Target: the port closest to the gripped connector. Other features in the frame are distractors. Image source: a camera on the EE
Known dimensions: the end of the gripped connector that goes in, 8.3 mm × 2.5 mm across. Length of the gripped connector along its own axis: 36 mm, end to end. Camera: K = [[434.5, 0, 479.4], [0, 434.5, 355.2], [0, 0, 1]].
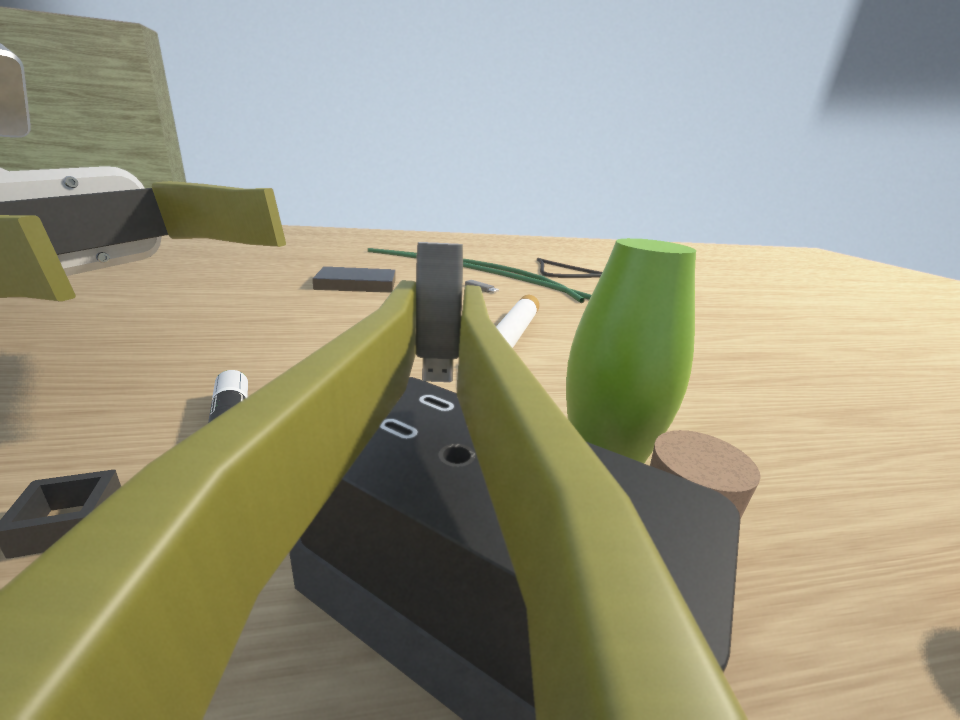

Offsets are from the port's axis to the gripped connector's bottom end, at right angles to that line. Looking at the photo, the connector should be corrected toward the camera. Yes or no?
No
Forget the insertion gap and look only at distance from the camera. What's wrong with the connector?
Too close to the camera.
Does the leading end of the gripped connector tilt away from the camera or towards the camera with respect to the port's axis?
towards
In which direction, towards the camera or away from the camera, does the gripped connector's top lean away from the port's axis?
away
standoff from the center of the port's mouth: 9 mm
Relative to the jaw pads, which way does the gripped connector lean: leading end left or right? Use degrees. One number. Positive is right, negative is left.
2
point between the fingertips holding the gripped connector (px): (439, 322)
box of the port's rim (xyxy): [423, 397, 449, 408]
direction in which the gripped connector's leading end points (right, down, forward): [-0.05, 0.96, 0.29]
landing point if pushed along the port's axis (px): (436, 410)
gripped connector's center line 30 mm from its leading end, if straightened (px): (441, 270)
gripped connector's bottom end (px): (437, 380)
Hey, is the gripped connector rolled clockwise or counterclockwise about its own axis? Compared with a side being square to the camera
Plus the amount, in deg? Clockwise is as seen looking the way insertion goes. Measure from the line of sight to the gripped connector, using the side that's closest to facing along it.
clockwise, 4°
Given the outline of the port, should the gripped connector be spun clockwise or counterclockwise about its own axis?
clockwise
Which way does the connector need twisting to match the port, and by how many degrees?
Clockwise, 32°
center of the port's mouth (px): (436, 402)
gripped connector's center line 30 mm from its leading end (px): (439, 267)
